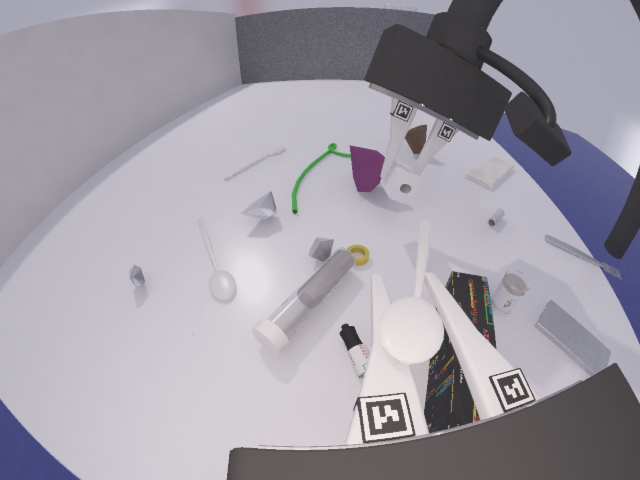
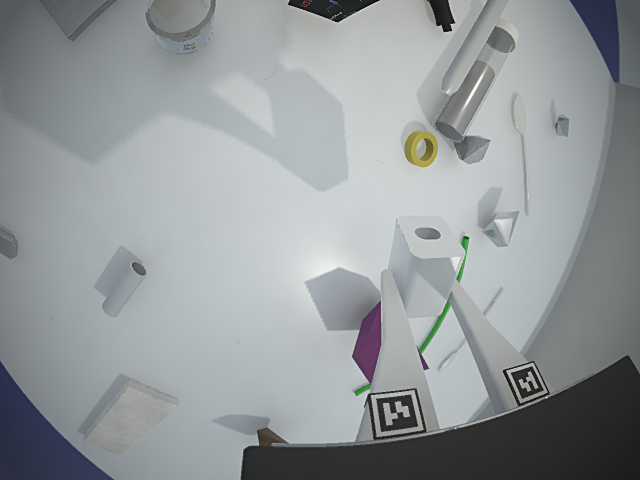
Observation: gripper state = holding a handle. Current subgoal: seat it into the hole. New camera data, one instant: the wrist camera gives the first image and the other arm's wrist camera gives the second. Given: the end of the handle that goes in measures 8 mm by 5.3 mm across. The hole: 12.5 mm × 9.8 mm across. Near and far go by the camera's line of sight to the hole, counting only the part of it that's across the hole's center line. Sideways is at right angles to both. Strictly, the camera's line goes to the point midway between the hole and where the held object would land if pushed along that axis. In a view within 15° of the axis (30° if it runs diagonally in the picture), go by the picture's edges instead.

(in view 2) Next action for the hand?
Swing the handle's back end 23 degrees to the left and 12 degrees nearer to the camera, pivoting on its leading end. Twist it 17 degrees clockwise, as seen from its back end. Move the handle 3 mm to the right and 4 mm nearer to the camera. Then slide it straight in.
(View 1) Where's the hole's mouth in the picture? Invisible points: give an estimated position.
(405,188)
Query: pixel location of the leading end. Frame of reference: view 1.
(426,222)
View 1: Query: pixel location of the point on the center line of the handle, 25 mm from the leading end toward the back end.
(425,233)
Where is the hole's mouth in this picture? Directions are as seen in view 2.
(427,233)
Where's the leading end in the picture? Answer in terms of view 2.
(445,92)
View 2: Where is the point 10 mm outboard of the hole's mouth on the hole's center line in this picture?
(432,214)
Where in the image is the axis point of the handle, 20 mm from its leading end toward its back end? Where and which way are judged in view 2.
(468,52)
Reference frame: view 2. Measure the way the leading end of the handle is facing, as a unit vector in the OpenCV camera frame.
[-0.43, 0.74, 0.51]
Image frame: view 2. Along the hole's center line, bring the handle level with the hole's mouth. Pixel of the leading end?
(423,227)
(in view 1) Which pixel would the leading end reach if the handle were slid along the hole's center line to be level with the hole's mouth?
(404,193)
